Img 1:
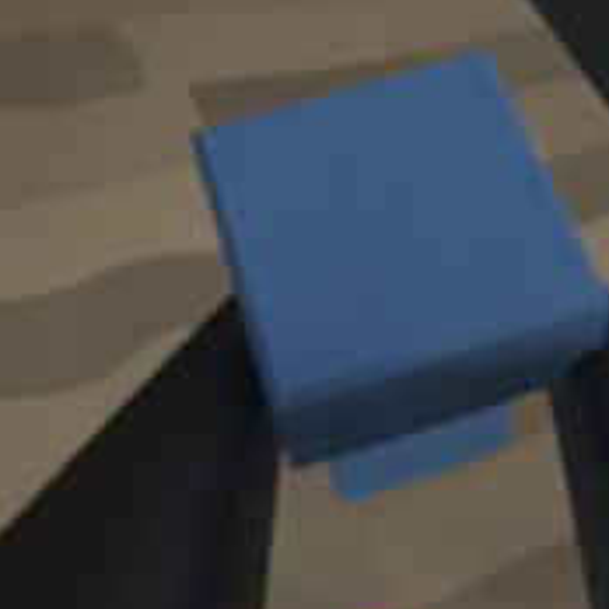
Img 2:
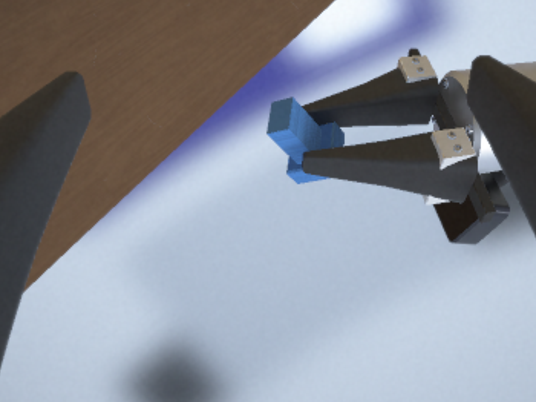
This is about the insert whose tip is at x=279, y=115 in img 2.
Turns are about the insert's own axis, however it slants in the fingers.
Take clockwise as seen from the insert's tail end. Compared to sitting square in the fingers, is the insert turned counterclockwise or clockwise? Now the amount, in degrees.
counterclockwise, 17 deg

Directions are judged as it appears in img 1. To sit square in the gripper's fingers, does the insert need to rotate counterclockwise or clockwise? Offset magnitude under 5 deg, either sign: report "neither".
clockwise

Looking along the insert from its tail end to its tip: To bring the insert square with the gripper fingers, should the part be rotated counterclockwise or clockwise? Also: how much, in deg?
clockwise, 17 deg

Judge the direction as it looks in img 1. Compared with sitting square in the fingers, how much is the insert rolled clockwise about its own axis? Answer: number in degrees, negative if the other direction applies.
-17
